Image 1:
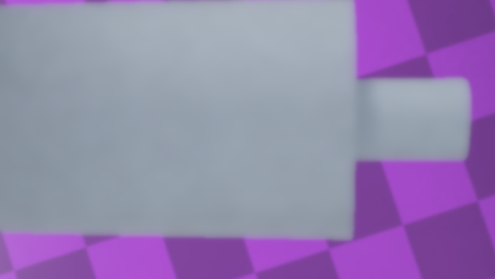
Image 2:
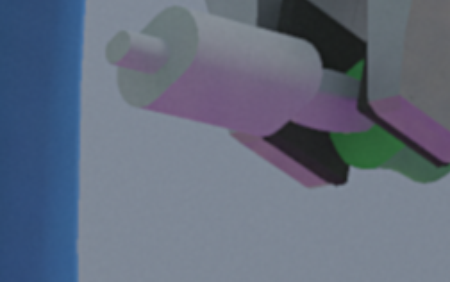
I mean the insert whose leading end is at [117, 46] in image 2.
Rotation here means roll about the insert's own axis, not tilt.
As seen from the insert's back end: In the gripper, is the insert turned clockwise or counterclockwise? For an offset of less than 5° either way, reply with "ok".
clockwise

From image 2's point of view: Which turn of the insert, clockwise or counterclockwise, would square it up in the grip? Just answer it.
clockwise

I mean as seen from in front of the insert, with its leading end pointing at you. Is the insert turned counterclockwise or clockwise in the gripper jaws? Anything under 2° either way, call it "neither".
counterclockwise

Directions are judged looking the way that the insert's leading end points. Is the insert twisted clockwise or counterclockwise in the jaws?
clockwise
